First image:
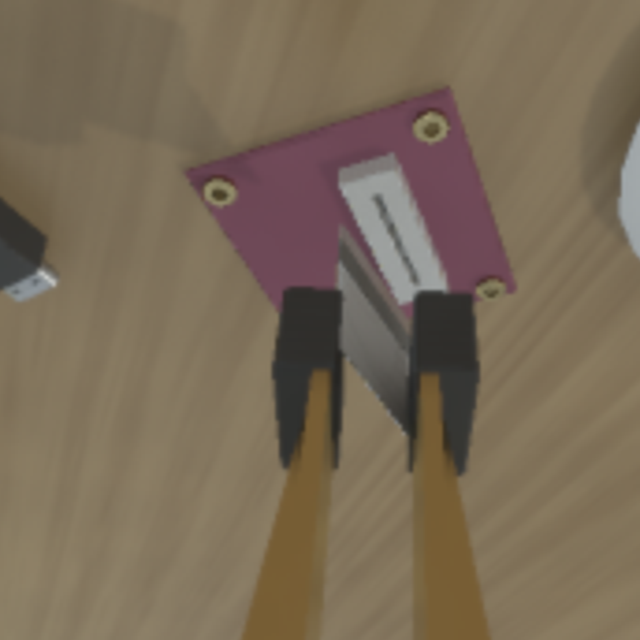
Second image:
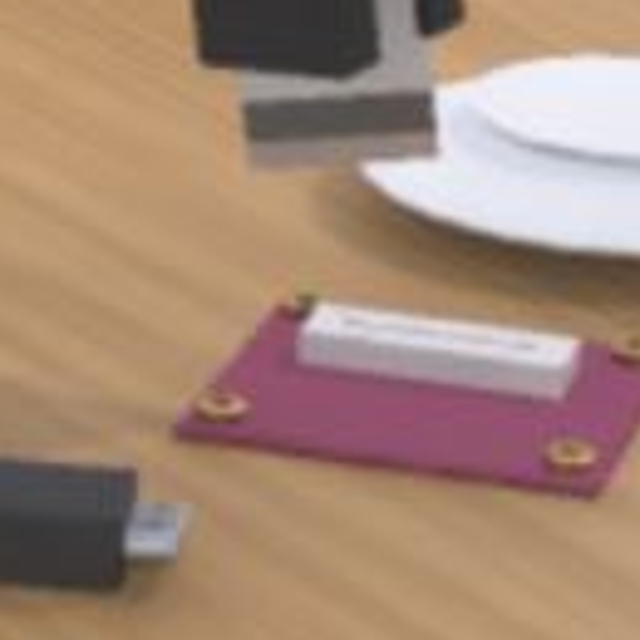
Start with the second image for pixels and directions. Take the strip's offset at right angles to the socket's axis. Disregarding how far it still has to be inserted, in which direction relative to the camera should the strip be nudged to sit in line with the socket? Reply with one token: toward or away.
toward

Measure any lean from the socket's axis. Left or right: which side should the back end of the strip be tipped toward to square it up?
Right

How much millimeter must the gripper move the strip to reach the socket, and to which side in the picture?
14.7 mm to the right
